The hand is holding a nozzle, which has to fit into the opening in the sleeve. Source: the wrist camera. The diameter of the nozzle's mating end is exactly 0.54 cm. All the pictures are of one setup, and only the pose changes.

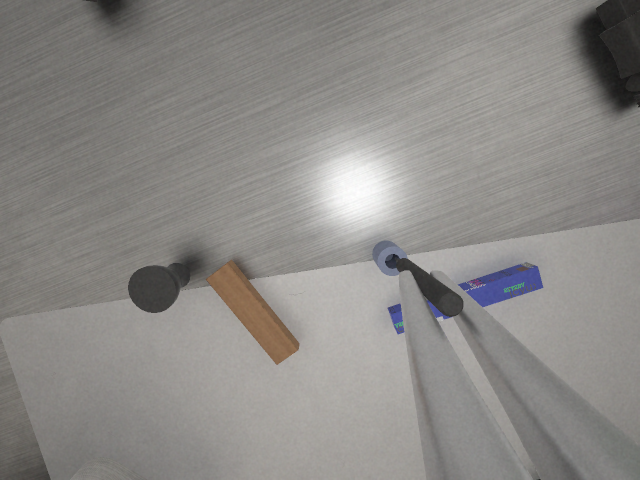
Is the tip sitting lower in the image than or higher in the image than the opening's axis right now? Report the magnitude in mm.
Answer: 3.8 mm higher
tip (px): (394, 258)
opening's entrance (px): (392, 261)
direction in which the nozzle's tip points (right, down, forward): [0.02, -0.12, 0.99]

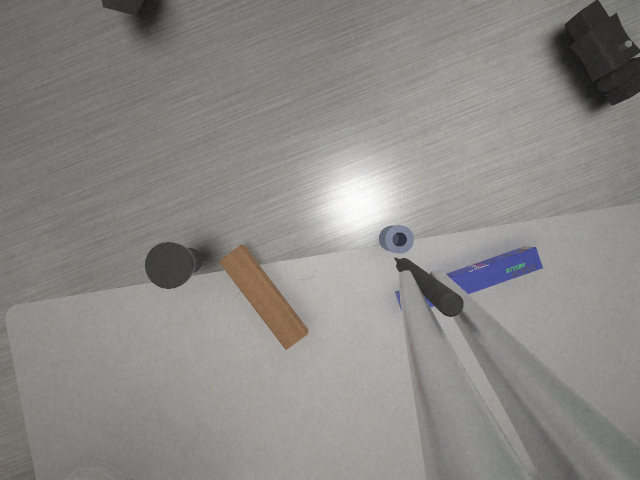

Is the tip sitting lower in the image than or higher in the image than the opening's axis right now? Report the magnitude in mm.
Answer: 12.0 mm lower
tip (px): (394, 258)
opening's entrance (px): (399, 239)
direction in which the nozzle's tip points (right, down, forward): [0.02, -0.12, 0.99]

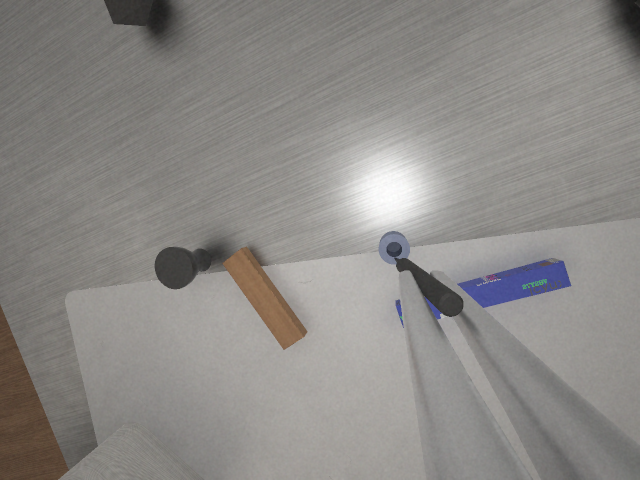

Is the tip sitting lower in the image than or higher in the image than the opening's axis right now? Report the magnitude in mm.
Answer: 5.2 mm lower
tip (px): (394, 258)
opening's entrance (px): (394, 249)
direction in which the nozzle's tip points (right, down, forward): [0.02, -0.12, 0.99]

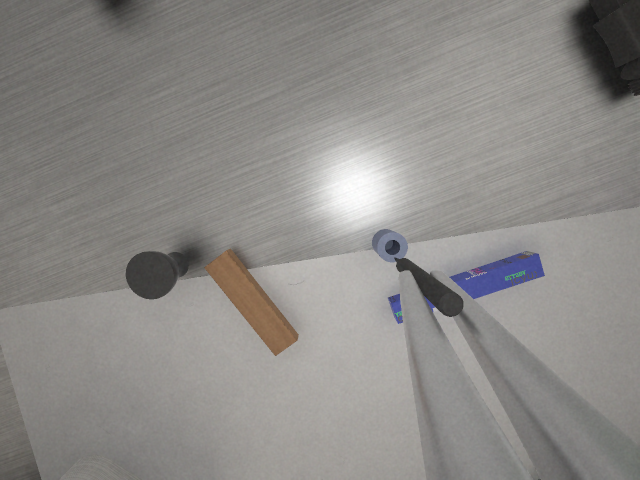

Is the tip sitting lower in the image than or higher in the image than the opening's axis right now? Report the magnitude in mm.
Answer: 6.2 mm lower
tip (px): (394, 258)
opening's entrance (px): (392, 247)
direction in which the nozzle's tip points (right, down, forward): [0.02, -0.12, 0.99]

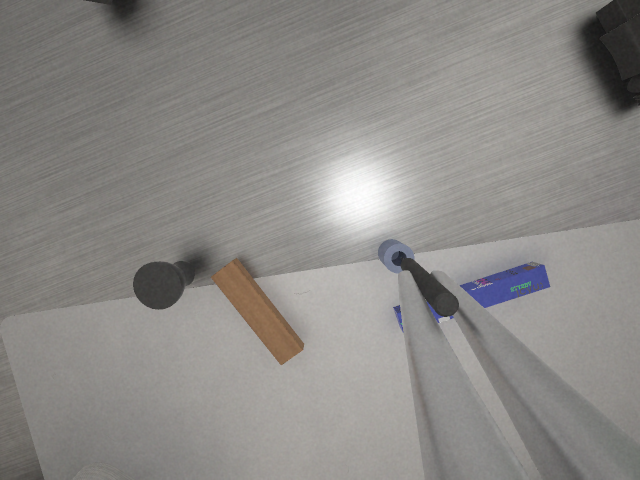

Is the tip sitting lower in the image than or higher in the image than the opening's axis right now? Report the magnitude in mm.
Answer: 1.7 mm higher
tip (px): (401, 257)
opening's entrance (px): (399, 258)
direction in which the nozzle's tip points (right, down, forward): [0.09, -0.12, 0.99]

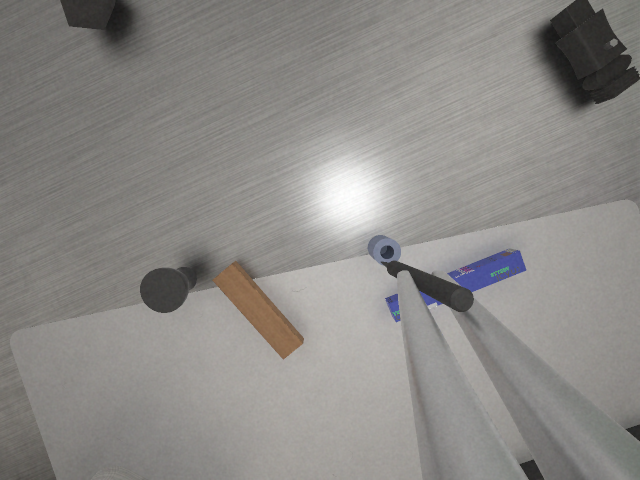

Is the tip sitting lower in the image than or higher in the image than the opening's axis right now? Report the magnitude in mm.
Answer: 2.8 mm lower
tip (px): (381, 262)
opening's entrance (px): (387, 252)
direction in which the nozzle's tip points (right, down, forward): [-0.12, -0.08, 0.99]

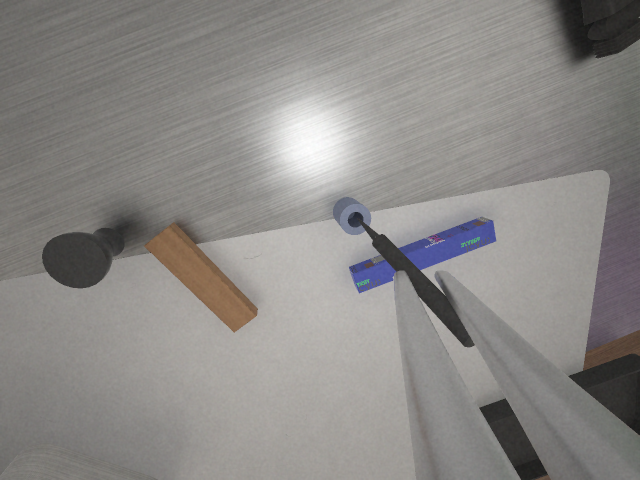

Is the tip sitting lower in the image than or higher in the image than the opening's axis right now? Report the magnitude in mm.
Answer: 2.6 mm higher
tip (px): (357, 218)
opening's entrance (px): (355, 219)
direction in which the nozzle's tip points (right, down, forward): [-0.40, -0.56, 0.72]

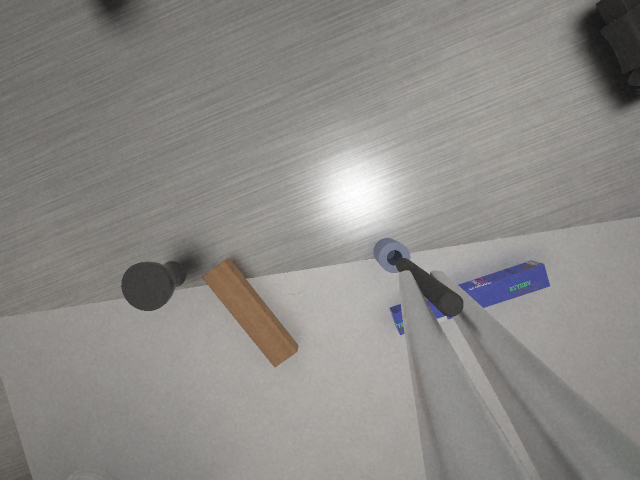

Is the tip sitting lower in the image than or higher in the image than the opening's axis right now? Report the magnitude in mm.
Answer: 0.0 mm
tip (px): (394, 258)
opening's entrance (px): (394, 257)
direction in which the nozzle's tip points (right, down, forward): [0.02, -0.12, 0.99]
